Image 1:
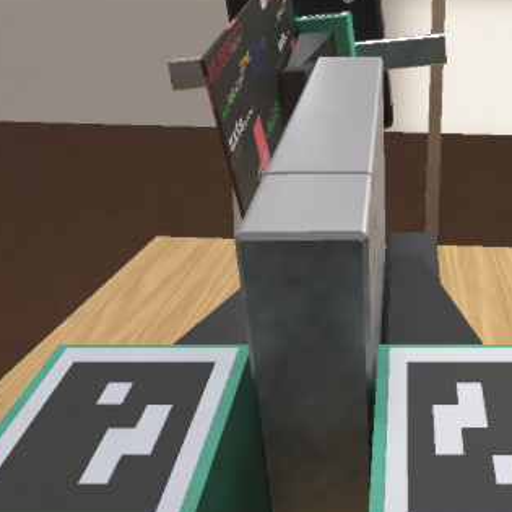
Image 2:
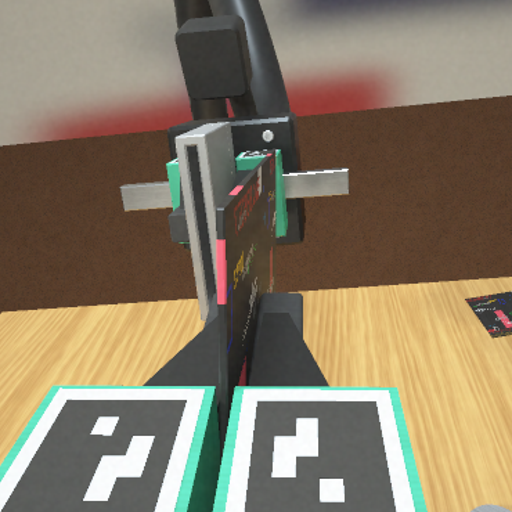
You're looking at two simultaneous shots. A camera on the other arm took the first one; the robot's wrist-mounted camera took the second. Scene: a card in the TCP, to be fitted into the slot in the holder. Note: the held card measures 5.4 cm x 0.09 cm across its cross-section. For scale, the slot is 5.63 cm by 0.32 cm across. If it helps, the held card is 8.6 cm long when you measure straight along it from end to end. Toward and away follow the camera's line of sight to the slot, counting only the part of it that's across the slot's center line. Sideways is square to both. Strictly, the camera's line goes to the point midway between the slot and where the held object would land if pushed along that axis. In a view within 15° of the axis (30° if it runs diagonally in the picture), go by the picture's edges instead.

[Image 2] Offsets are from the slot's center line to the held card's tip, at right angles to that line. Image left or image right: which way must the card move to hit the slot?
Image left
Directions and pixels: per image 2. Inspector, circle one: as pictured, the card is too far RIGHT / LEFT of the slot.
Right
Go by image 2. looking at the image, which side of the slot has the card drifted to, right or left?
right
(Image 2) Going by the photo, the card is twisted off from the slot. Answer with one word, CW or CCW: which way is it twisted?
CW
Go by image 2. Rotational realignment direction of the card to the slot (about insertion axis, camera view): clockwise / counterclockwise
counterclockwise
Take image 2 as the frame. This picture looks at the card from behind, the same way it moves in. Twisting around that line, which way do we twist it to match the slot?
Counterclockwise.
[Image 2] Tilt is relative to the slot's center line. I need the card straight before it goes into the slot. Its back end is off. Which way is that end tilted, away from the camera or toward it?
Toward the camera.
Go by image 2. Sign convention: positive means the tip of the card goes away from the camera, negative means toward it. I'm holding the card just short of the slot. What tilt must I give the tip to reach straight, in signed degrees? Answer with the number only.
-5
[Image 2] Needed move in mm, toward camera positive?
-13 mm
